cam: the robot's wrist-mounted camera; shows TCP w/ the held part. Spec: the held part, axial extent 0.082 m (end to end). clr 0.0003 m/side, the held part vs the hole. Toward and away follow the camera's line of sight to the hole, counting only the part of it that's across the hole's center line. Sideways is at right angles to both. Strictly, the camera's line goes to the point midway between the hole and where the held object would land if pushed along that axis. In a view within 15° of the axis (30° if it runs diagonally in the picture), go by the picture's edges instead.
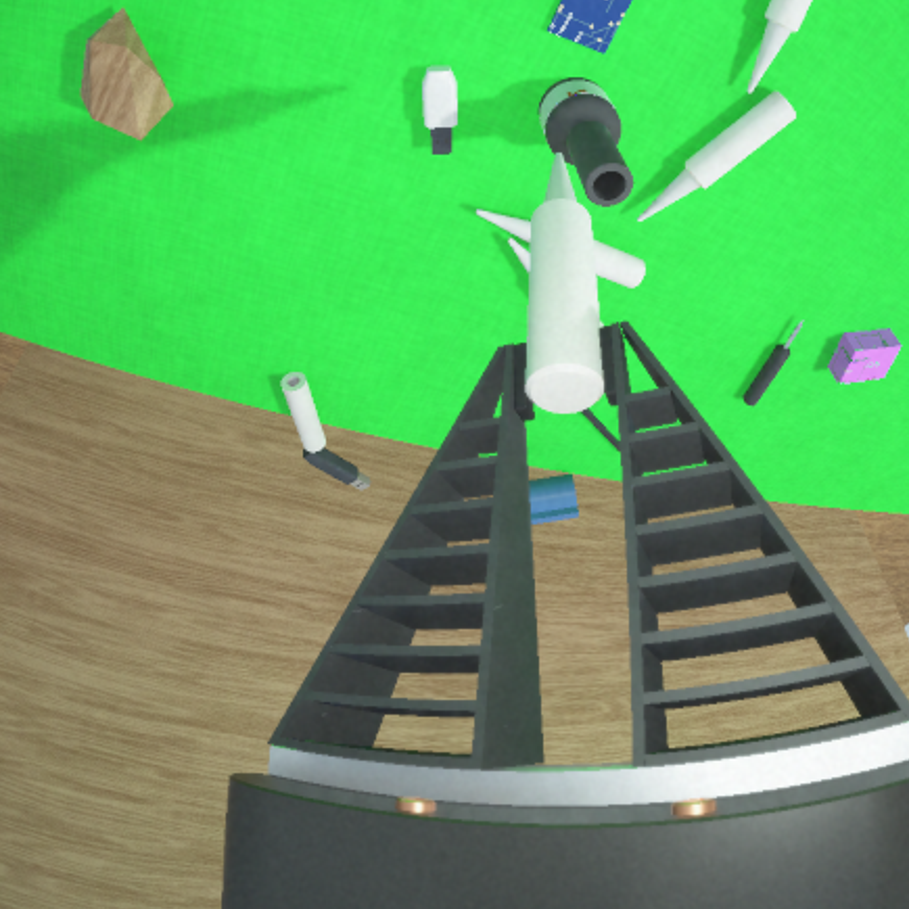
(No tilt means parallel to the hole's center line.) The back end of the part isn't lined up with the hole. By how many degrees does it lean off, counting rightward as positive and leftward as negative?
-9°
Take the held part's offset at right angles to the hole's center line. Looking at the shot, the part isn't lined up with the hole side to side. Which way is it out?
Left
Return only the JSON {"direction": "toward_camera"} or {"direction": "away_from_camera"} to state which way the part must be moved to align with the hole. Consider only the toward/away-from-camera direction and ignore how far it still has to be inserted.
{"direction": "away_from_camera"}
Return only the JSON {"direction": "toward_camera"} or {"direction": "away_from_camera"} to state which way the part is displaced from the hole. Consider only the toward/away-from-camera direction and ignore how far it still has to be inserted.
{"direction": "toward_camera"}
